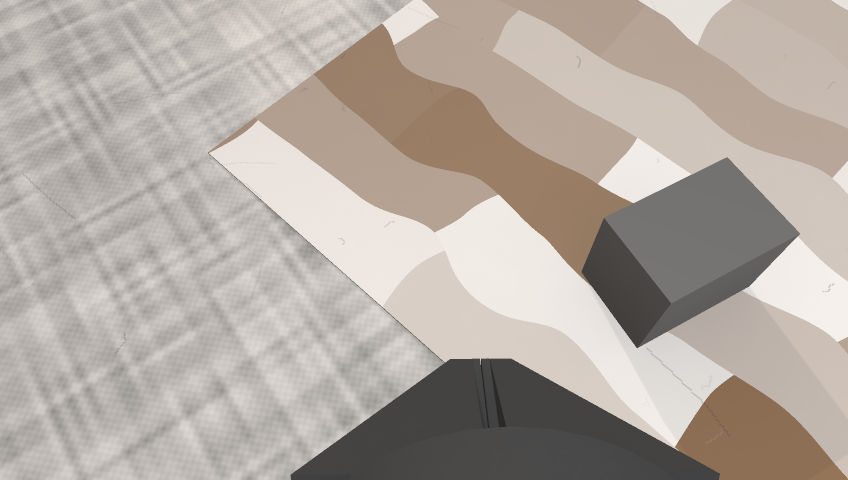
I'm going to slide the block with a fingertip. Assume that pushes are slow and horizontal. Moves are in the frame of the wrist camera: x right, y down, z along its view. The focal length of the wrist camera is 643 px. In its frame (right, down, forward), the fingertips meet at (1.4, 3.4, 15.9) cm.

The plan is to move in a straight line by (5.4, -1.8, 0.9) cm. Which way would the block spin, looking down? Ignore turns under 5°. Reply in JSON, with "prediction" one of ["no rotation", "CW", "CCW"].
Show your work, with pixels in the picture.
The push goes from (480, 378) to (684, 302).
In the picture, it goes mostly right.
The center of mass is at (681, 254).
The push's line passes below the center of mass.
Pushing right, below the center of mass, turns it counterclockwise.
Answer: {"prediction": "CCW"}
